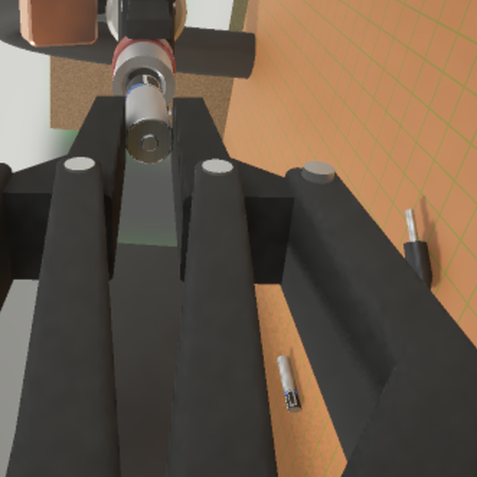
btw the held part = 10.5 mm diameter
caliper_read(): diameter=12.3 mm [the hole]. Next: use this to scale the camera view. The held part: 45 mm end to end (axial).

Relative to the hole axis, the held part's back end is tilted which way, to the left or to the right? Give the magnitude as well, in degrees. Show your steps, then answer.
Tip at (144, 91)
30 mm back along its center line: (147, 122)
If it were straight, that would be at (144, 127)
The difference has a component of 3.2 px to the right
At about 4.2 px/mm, that's 3.2 / 4.2 = 0.8 mm
Its back end leans asin(0.8 / 30) = 2° that way, so its tip points to the left
=> Right, 2 deg
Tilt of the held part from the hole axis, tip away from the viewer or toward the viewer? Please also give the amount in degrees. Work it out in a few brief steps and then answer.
If it were straight, the held part would be seen about 16° from end-on
It's seen about 14° from end-on
Its back end leans 16 - 14 = 2° toward the viewer, so its tip points away from the viewer
=> Away, 2 deg
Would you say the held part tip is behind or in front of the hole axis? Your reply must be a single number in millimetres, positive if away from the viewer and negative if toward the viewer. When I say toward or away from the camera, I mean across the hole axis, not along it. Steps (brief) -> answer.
Tip at (144, 91), hole at (143, 86)
Gap along the axis ≈ 21.2 mm
Pushed straight in, it lands at (144, 73)
Its miss has a component of 13.3 px toward the viewer
Scale that way ≈ 2.97 px/mm
Offset = 13.3 / 2.97 = 4.5 mm
=> -4.5
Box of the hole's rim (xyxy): [125, 68, 162, 104]
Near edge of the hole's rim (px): (143, 68)
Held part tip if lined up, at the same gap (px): (143, 106)
